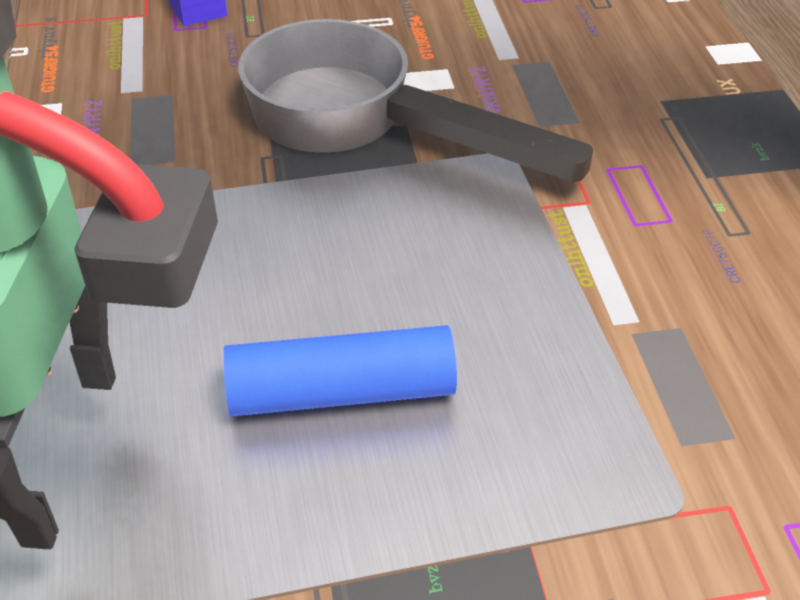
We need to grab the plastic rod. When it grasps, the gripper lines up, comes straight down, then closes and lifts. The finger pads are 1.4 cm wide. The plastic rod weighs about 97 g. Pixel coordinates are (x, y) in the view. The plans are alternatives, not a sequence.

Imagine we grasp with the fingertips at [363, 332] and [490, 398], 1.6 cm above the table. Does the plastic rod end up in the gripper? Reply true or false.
false

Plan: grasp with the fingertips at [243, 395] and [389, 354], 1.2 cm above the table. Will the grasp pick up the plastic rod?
No.

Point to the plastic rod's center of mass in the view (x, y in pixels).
[340, 370]
